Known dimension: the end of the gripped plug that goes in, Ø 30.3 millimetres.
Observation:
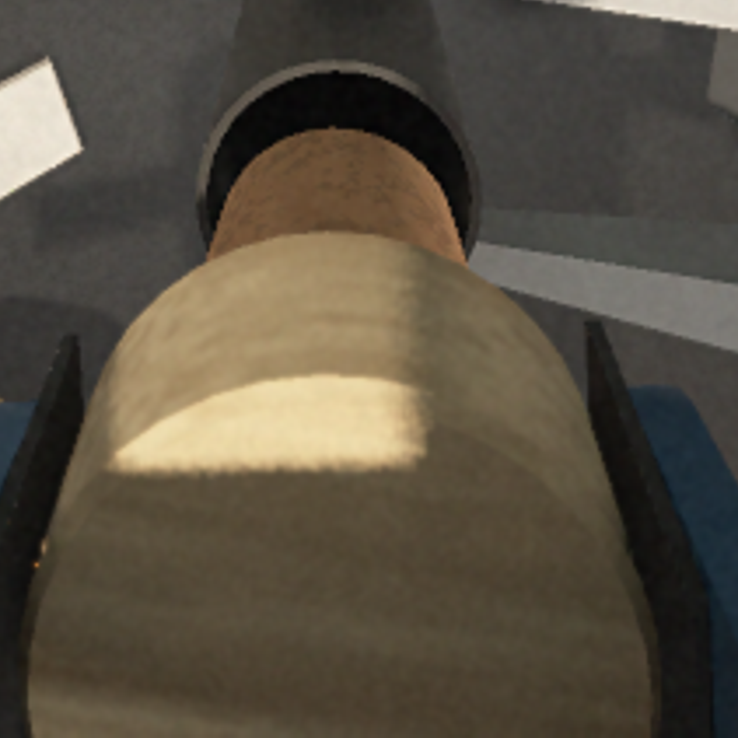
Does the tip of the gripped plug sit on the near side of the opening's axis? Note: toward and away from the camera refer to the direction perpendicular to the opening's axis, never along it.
no
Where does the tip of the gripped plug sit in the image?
(336, 243)
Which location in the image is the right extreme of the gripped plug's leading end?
(455, 245)
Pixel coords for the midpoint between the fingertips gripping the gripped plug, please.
(336, 461)
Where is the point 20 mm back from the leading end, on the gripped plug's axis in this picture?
(336, 384)
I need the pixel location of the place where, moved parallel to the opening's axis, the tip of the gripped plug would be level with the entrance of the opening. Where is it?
(336, 229)
